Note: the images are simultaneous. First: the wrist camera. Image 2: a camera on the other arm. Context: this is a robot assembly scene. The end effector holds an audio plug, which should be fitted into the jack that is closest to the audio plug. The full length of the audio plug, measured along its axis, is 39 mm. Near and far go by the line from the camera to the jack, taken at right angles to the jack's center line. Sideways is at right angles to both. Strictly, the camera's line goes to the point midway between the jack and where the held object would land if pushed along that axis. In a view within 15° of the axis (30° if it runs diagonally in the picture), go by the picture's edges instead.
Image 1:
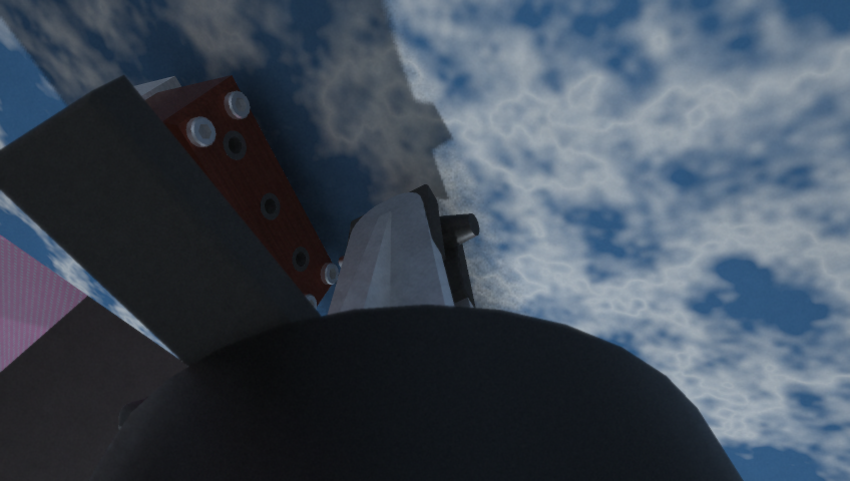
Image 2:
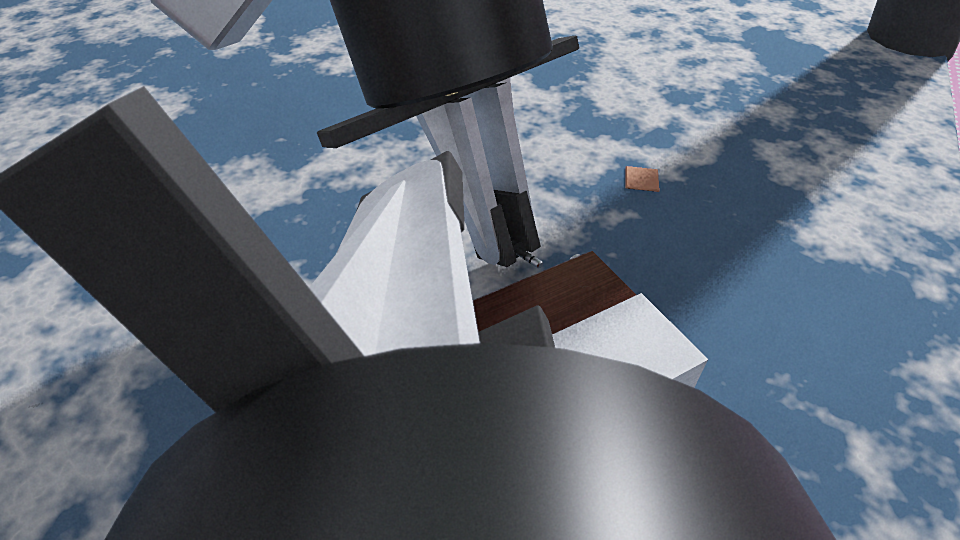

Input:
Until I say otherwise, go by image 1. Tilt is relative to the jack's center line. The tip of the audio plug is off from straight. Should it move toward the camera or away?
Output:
toward
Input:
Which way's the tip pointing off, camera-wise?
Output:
Away from the camera.
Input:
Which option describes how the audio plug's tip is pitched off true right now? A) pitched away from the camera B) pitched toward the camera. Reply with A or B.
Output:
A
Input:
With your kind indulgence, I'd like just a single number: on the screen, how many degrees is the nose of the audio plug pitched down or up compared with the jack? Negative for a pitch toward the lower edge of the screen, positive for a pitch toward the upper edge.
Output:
-12.9°
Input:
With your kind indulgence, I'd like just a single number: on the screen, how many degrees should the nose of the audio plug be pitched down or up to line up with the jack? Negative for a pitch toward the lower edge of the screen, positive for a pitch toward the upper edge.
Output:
+12.9°
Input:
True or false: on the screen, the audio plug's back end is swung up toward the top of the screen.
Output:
True
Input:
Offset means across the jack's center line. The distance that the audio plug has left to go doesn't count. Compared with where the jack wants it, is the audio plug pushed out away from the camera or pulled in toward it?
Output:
Pushed out
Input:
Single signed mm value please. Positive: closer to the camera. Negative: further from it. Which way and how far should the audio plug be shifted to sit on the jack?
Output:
2.3
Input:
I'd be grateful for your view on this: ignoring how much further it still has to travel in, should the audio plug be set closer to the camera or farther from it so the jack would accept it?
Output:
closer
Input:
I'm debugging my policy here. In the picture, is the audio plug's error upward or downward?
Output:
Downward
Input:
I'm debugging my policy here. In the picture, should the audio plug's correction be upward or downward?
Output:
Upward
